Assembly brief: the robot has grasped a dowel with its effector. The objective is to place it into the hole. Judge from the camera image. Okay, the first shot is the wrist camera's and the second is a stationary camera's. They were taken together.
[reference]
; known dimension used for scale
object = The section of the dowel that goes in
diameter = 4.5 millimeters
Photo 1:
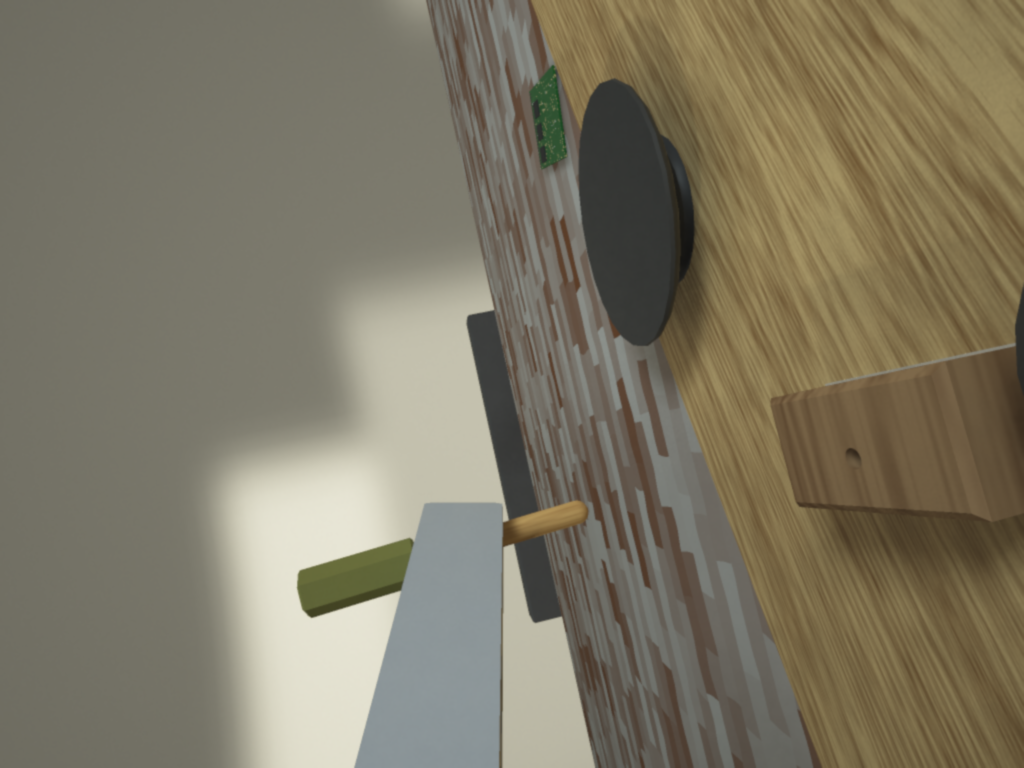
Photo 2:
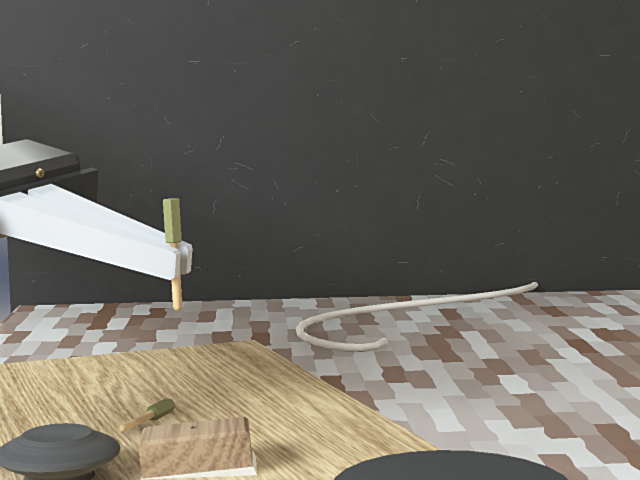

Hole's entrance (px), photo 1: x=853, y=458
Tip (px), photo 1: x=587, y=509
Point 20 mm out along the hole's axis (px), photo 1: x=770, y=479
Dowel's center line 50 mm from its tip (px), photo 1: x=332, y=586
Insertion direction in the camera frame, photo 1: [0.96, -0.19, 0.18]
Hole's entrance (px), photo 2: x=195, y=427
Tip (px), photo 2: x=177, y=310
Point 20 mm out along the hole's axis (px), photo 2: x=191, y=388
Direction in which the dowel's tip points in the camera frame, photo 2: [0.05, 1.00, 0.07]
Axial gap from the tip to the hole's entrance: 6.08 cm
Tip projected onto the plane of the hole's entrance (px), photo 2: x=190, y=429
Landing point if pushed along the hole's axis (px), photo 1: x=856, y=443

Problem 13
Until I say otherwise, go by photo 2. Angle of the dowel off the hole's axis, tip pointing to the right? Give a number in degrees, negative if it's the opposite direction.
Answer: -2.5

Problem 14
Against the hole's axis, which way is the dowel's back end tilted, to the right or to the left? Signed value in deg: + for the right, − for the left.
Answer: 2.5

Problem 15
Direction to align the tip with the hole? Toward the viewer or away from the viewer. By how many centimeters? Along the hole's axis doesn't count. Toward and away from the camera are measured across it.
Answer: Away, 0.30 cm

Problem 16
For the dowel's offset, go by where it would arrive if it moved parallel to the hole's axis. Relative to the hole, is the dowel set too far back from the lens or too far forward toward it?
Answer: Too far forward toward the lens, 3.0 mm.

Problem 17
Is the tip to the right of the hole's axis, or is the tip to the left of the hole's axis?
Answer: Left

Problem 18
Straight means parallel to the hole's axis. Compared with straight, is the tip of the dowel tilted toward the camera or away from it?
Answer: The tip is tilted 3.1° toward the camera.

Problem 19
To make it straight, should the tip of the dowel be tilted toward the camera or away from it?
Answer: The tip should be tilted 3.1° away from the camera.

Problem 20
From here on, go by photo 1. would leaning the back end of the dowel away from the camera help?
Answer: no

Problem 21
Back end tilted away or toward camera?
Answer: away

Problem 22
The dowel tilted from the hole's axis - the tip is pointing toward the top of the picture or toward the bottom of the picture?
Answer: Up

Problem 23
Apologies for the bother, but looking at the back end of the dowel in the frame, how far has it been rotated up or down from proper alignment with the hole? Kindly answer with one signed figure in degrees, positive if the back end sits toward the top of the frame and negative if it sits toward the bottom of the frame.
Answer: -3.0°
